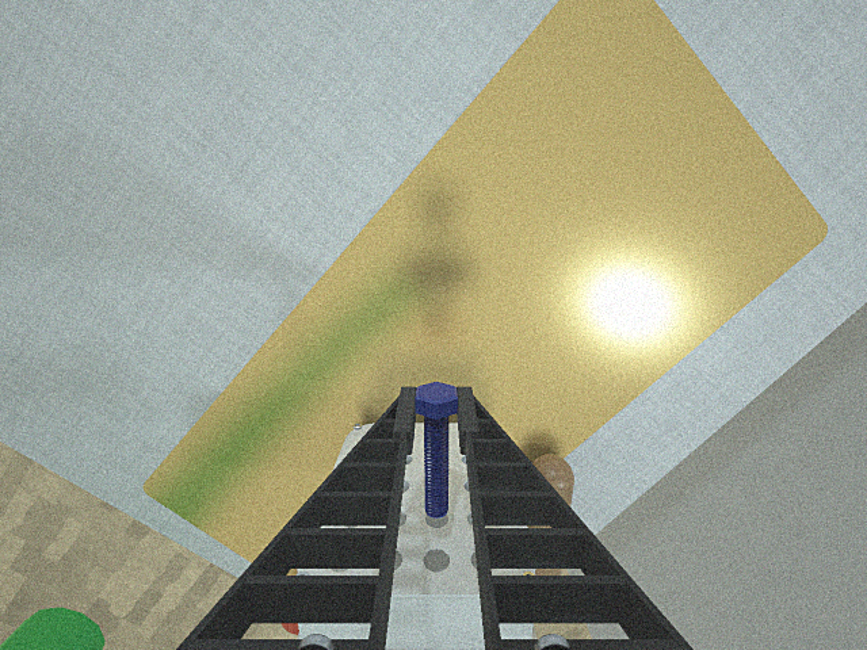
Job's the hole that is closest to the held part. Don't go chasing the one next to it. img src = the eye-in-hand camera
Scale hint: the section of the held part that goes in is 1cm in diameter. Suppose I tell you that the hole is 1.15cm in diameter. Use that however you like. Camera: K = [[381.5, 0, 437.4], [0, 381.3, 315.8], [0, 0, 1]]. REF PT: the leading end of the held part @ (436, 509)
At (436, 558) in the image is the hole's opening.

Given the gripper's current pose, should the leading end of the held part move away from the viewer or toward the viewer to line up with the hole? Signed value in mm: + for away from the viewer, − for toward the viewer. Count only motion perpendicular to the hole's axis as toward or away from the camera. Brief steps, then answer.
Leading end at (436, 509), hole at (436, 558)
Gap along the axis ≈ 25.8 mm
Pushed straight in, it lands at (436, 558)
Its miss has a component of 0.1 px toward the viewer
Scale that way ≈ 2.03 px/mm
Offset = 0.1 / 2.03 = 0.0 mm
=> 0.0
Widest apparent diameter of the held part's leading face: 23 px
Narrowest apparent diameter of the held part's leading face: 17 px
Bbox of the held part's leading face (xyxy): [425, 501, 448, 518]
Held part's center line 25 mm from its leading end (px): (436, 458)
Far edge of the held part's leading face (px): (436, 501)
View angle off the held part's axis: 47 deg
